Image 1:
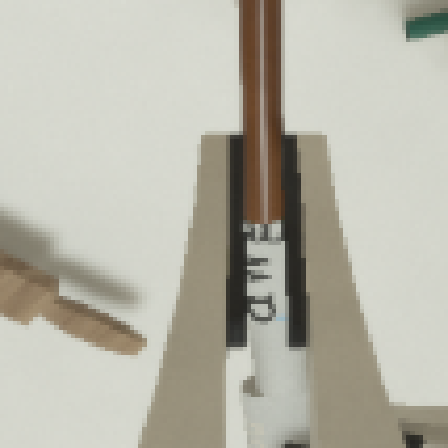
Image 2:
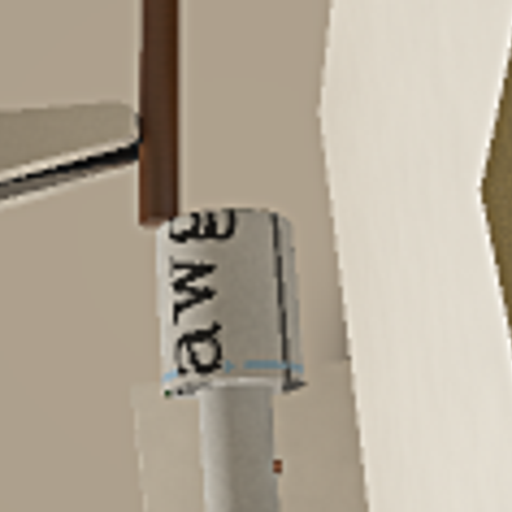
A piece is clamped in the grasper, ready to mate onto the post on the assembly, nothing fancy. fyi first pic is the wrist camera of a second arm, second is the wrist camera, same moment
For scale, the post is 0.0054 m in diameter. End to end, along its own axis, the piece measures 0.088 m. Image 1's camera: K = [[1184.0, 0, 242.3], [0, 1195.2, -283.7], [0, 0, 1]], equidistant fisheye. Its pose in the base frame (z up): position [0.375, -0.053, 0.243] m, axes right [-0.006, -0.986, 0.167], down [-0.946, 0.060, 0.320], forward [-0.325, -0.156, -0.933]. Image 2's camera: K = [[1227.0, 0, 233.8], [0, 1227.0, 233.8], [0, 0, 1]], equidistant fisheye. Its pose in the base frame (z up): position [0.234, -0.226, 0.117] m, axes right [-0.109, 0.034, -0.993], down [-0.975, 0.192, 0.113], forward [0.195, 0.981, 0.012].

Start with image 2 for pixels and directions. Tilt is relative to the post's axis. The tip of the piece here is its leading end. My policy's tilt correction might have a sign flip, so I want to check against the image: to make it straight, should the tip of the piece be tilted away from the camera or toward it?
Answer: The tip should be tilted toward the camera.
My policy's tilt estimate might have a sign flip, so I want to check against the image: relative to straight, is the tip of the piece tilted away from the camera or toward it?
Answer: The tip is tilted away from the camera.
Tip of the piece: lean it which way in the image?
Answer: Right
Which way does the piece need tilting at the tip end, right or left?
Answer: Right
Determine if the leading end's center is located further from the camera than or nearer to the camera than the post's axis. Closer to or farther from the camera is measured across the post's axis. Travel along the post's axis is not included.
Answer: nearer
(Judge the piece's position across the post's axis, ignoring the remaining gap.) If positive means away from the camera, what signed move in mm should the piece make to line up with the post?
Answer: +1.8 mm
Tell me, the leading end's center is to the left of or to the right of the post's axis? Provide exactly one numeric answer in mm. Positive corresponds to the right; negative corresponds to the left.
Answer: 8.1
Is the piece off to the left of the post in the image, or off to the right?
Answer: It's off to the right.
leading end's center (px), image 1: (262, 181)
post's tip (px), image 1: (263, 211)
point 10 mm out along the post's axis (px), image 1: (264, 269)
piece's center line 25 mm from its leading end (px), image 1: (275, 306)
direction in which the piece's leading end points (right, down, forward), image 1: [-0.09, -0.95, -0.30]
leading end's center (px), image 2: (223, 228)
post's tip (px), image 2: (159, 223)
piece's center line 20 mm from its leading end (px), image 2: (234, 386)
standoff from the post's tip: 1.0 mm
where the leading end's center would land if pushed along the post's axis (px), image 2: (223, 220)
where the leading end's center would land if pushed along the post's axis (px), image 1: (261, 176)
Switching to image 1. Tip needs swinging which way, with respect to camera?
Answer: Away from the camera.
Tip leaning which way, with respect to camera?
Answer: Toward the camera.
